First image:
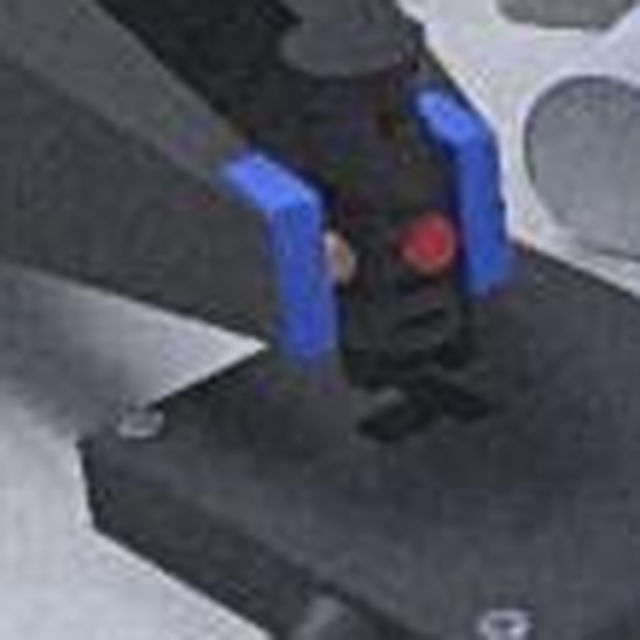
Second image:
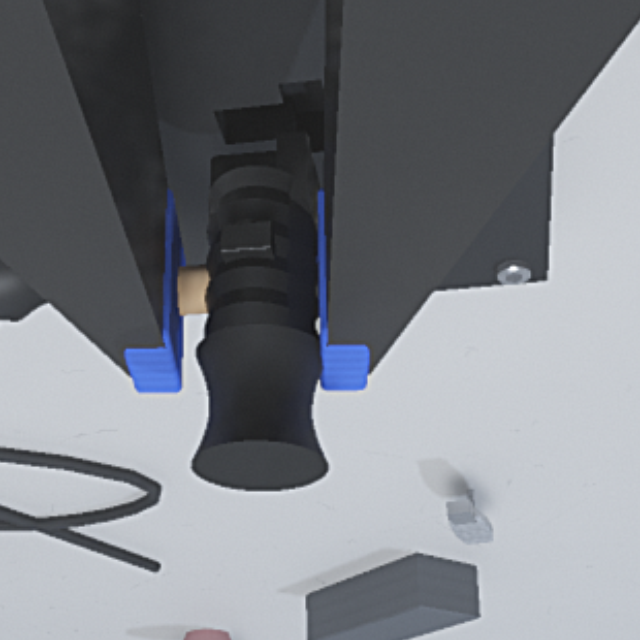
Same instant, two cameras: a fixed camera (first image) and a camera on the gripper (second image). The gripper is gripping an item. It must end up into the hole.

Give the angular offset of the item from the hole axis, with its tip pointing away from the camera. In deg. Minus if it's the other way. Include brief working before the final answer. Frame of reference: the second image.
If it were straight, the item would be seen about 54° from end-on
It's seen about 55° from end-on
Its rear end leans 55 - 54 = 1° away from the camera, so its tip points towards the camera
Answer: -1
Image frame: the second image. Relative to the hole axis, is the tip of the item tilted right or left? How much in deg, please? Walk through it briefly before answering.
Tip at (265, 163)
30 mm back along its center line: (261, 383)
If it were straight, that would be at (265, 382)
The difference has a component of 3.9 px left
At about 8.72 px/mm, that's 3.9 / 8.72 = 0.4 mm
Its rear end leans asin(0.4 / 30) = 1° that way, so its tip points right
Answer: right, 1°
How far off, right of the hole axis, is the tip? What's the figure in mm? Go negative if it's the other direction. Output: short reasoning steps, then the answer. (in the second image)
Tip at (265, 163), hole at (274, 122)
Gap along the axis ≈ 6.3 mm
Pushed straight in, it lands at (265, 122)
Its miss has a component of 9.6 px left
Scale that way ≈ 7.94 px/mm
Offset = 9.6 / 7.94 = 1.2 mm
Answer: -1.2
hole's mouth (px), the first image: (415, 411)
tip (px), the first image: (399, 366)
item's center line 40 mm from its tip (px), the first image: (354, 44)
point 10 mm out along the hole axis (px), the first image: (405, 334)
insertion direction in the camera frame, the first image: [0.09, 0.85, 0.52]
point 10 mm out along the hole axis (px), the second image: (274, 189)
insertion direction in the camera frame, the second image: [-0.02, -0.93, 0.37]
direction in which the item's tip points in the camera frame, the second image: [-0.01, -0.93, 0.36]
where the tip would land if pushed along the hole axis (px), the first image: (405, 414)
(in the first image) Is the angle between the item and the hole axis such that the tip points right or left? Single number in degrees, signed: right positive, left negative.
1
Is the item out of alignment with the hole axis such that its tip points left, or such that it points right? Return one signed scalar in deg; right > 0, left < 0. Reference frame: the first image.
1
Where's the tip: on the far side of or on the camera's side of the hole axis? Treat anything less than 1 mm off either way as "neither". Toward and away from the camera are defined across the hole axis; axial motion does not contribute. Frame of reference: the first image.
neither
